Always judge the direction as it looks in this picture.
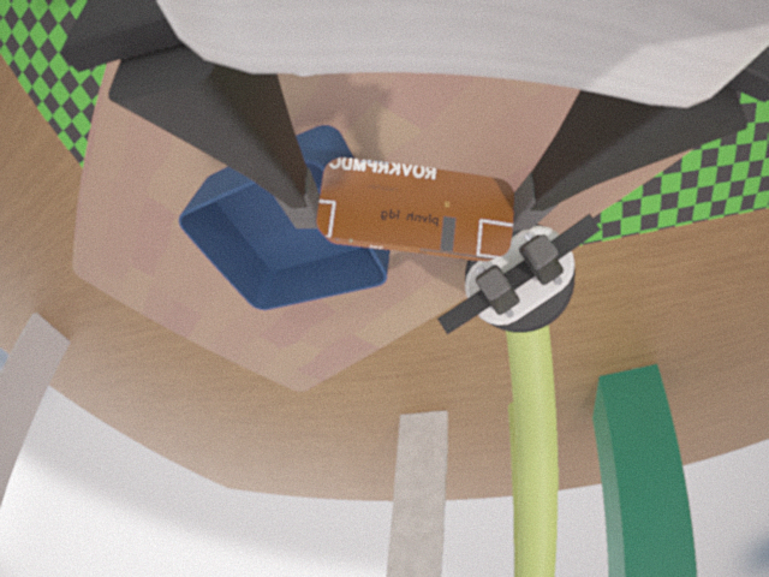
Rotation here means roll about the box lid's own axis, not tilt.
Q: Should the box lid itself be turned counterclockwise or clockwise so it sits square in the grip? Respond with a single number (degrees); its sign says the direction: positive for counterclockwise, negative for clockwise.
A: 7
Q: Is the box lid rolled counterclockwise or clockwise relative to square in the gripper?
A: Clockwise
